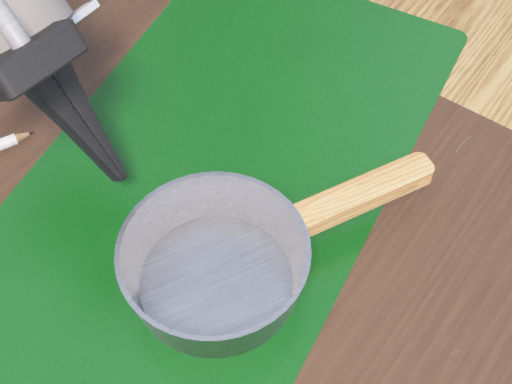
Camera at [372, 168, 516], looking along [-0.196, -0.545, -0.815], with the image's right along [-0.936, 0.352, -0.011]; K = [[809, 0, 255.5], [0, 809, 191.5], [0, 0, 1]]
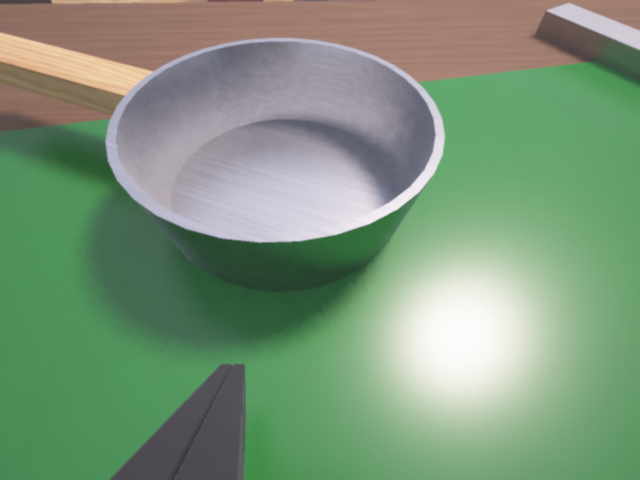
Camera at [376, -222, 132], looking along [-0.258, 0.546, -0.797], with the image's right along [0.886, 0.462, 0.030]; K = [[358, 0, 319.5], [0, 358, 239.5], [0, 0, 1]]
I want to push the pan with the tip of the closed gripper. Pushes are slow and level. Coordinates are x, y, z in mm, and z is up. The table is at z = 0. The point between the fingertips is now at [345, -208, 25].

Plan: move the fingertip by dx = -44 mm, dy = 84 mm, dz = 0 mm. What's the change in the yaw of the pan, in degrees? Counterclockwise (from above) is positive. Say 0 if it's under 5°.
0

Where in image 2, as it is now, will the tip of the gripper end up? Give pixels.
[263, 164]

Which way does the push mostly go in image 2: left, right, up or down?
up

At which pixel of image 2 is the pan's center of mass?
[268, 161]
